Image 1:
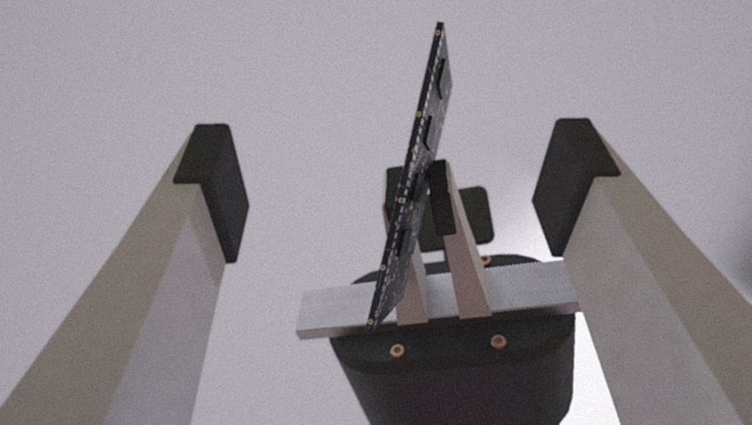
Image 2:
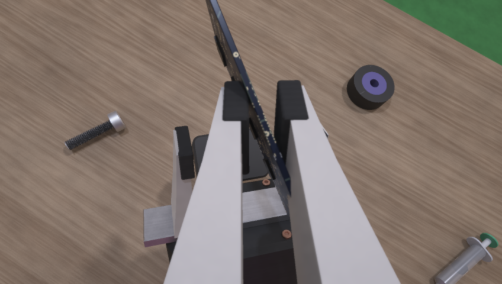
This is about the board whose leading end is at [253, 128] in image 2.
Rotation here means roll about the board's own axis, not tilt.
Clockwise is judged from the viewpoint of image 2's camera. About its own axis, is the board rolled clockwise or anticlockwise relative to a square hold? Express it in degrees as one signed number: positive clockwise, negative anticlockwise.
-21
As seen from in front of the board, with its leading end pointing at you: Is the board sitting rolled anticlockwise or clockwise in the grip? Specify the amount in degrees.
Clockwise, 21°
